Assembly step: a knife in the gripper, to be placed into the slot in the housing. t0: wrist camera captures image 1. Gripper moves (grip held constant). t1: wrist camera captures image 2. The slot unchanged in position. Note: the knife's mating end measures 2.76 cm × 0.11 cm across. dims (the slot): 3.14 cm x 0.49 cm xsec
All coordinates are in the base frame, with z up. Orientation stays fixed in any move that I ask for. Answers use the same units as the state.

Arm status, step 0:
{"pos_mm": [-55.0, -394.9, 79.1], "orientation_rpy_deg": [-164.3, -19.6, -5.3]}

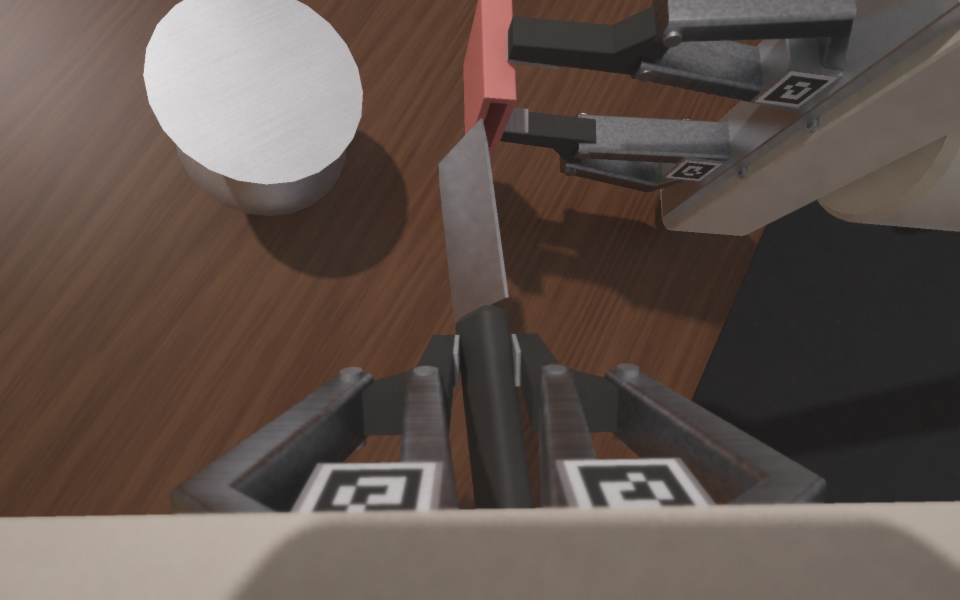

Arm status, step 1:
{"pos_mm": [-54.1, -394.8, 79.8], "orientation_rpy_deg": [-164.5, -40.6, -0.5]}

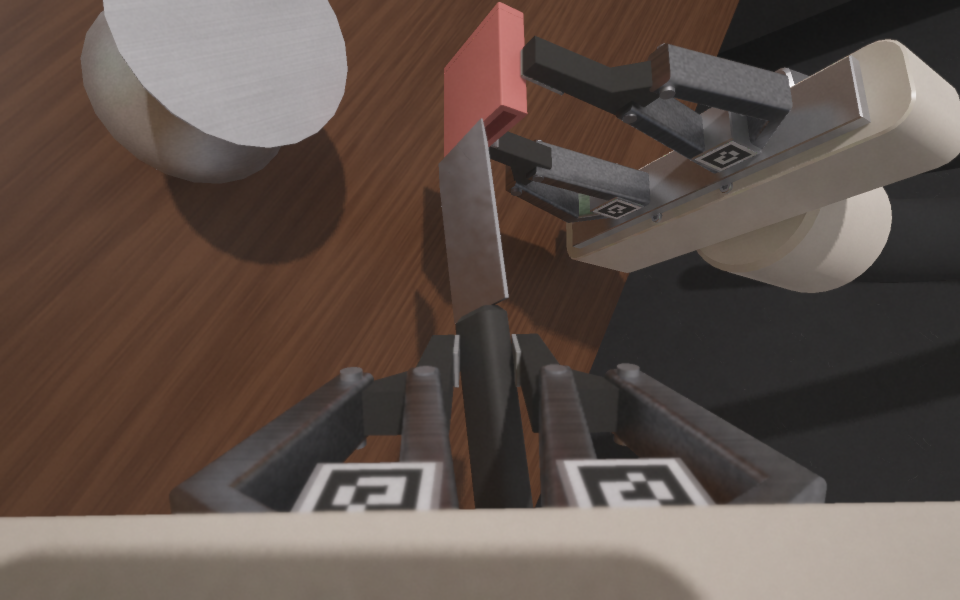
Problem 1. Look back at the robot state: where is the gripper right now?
[-54.1, -394.8, 79.8]
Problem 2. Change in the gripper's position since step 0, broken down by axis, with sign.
[0.9, 0.1, 0.7]
